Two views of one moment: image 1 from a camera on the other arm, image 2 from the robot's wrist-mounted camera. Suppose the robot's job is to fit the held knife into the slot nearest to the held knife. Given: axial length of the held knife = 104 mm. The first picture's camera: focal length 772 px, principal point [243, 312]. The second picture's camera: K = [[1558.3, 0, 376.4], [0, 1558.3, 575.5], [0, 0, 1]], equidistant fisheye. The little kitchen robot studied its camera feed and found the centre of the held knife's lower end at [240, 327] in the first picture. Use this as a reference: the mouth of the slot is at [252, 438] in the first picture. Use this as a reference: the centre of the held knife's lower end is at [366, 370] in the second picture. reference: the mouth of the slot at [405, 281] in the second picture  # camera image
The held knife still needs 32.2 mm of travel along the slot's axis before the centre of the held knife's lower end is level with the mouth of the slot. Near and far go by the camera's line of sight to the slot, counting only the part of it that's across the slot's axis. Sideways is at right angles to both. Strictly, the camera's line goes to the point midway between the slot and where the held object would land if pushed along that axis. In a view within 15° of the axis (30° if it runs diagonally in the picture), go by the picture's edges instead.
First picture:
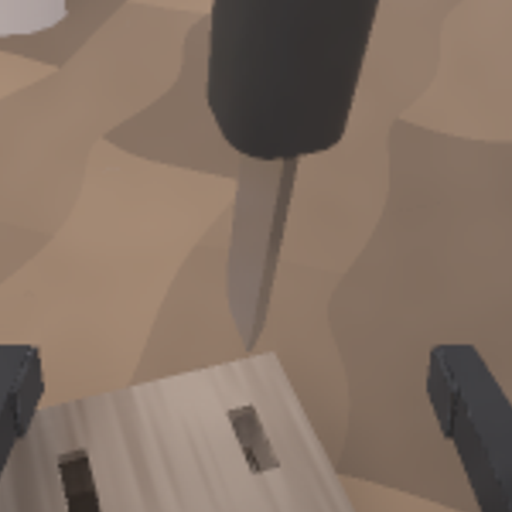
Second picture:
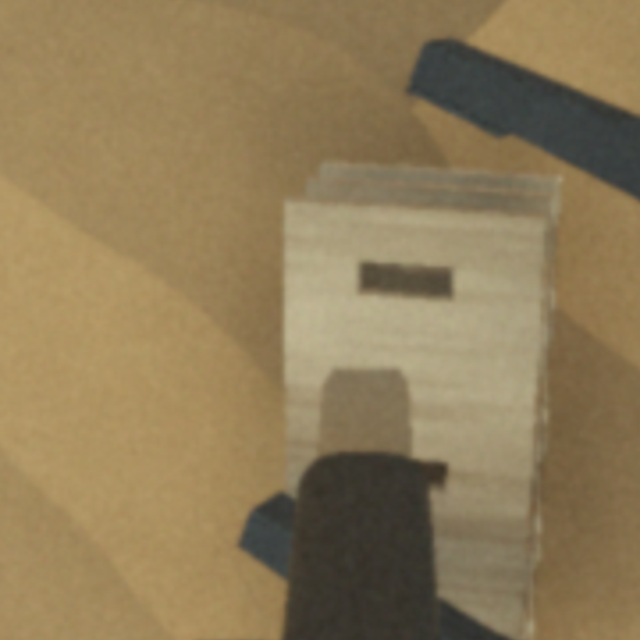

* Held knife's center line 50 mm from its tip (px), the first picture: [280, 79]
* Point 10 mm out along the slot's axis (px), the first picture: [254, 406]
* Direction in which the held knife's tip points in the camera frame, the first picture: [-0.09, 0.57, 0.82]
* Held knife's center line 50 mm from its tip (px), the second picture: [363, 526]
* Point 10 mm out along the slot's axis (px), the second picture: [393, 300]
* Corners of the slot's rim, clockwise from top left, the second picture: [357, 261], [454, 267], [453, 301], [357, 294]
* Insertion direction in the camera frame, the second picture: [0.19, -0.46, 0.86]
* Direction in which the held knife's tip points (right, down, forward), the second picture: [0.00, -0.47, 0.88]
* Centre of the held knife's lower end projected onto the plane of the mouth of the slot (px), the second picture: [406, 301]
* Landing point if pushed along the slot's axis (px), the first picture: [236, 443]
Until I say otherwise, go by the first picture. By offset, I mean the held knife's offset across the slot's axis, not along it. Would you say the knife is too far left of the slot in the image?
Yes
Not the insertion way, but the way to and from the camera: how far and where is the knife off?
1.5 mm too close to the camera
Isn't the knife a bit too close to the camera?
Yes
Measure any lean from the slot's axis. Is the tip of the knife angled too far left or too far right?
Too far left
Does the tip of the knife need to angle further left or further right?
Further right
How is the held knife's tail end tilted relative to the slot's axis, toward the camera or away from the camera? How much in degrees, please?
Toward, 10.3 degrees
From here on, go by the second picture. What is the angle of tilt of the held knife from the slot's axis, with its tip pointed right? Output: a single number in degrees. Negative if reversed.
-9.7
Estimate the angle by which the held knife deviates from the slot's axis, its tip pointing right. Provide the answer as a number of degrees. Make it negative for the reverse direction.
-9.7
